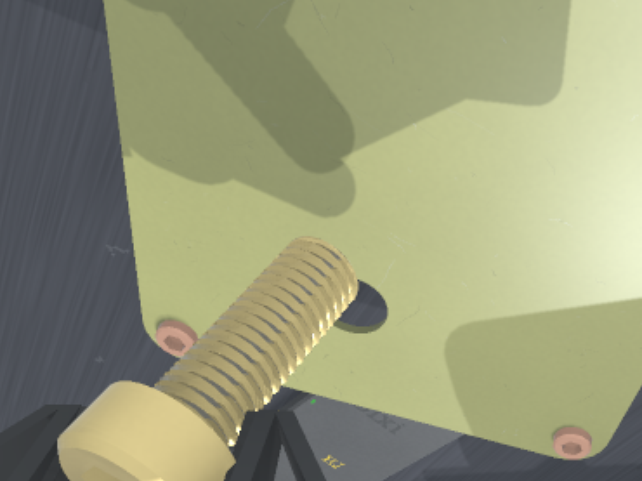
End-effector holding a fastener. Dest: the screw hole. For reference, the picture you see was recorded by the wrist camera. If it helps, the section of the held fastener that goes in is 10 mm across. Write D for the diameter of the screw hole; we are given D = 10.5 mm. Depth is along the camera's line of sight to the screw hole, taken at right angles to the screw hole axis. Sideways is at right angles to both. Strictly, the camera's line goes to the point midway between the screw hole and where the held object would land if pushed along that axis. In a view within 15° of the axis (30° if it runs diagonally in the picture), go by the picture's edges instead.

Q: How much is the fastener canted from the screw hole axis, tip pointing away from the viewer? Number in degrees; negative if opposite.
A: -7
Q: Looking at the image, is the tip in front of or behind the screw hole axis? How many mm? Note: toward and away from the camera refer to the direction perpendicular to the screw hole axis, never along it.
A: In front, 16.1 mm
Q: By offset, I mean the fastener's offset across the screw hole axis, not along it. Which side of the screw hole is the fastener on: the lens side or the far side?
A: the lens side
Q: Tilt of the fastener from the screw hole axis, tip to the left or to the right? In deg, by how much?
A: Right, 15 degrees
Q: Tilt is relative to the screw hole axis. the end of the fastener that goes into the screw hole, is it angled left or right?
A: right
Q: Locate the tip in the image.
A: (323, 269)
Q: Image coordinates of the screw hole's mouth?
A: (351, 306)
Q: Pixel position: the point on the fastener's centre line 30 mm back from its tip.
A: (164, 449)
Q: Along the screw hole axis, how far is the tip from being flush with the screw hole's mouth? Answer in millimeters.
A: 12.4 mm
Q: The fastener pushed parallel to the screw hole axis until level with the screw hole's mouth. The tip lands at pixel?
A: (349, 207)
